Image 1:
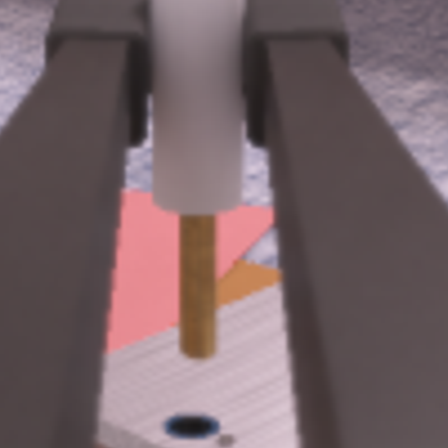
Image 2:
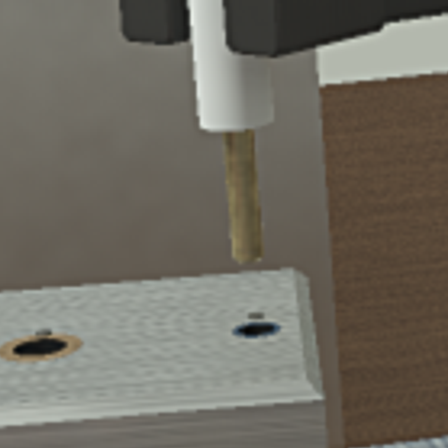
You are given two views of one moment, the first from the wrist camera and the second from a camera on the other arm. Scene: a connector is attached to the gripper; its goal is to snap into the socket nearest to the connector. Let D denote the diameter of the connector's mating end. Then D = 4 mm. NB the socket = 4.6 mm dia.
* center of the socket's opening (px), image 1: [191, 426]
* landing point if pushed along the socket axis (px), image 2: [254, 328]
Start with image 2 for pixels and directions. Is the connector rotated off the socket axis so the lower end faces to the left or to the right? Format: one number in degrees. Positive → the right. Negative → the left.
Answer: 1
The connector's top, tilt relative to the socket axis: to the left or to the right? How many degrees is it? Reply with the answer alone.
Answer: left, 1°
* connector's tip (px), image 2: [249, 259]
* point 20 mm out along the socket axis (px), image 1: [191, 261]
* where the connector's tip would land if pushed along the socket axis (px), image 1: [198, 427]
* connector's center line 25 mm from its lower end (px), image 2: [232, 67]
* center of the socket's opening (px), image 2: [256, 329]
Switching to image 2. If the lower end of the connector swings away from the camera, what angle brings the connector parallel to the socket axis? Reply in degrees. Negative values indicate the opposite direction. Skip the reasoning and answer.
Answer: -1
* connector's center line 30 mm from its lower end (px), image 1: [197, 90]
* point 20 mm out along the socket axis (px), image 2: [245, 176]
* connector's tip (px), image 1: [198, 355]
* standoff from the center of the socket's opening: 9 mm
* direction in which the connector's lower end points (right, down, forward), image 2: [0.08, 0.99, 0.15]
